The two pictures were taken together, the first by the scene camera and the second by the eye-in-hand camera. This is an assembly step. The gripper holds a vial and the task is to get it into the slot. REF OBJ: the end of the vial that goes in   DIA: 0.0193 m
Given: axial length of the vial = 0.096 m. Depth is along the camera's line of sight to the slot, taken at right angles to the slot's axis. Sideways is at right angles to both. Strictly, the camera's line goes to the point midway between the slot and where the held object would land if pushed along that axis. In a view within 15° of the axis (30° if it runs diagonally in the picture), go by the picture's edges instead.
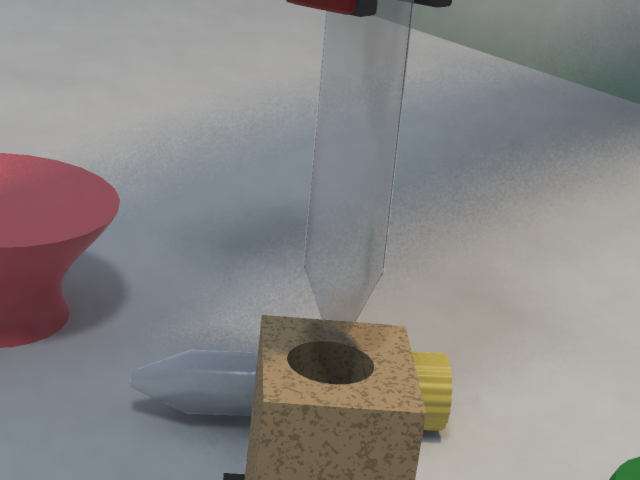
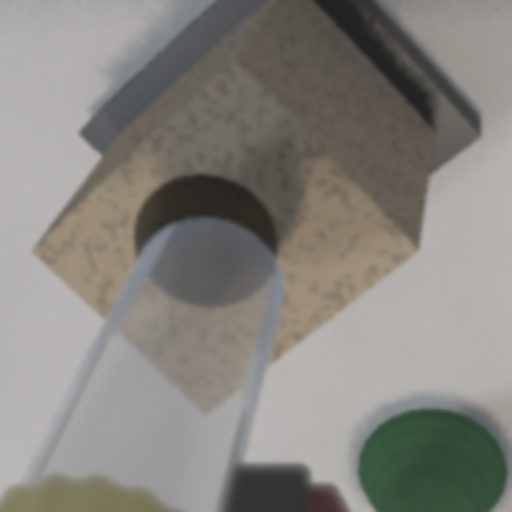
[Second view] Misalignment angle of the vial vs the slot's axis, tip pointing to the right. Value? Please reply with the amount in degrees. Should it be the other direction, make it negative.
-1

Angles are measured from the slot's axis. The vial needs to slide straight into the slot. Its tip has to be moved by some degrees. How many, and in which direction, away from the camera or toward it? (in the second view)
5 degrees, toward the camera.

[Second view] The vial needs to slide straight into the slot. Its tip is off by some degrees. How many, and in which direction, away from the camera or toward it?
5 degrees, away from the camera.

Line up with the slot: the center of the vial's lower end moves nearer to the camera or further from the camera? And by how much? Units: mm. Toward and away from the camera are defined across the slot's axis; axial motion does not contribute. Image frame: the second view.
Further, 4 mm

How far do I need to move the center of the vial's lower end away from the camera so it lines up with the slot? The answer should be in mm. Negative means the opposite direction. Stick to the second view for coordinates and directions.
4
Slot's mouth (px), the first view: (330, 362)
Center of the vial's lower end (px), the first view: (337, 334)
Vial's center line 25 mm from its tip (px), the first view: (346, 236)
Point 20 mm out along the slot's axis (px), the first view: (340, 287)
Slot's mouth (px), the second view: (205, 242)
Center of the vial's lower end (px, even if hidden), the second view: (226, 243)
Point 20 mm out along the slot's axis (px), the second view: (175, 304)
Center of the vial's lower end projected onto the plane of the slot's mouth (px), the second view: (232, 229)
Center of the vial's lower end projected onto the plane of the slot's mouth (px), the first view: (334, 353)

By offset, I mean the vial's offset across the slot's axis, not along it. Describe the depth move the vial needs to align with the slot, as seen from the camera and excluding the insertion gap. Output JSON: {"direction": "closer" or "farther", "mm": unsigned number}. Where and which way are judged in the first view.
{"direction": "closer", "mm": 5}

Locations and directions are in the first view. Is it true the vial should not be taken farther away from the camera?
Yes

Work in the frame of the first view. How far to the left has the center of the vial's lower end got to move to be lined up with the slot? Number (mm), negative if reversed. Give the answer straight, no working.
1

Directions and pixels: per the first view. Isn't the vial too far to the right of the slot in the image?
Yes
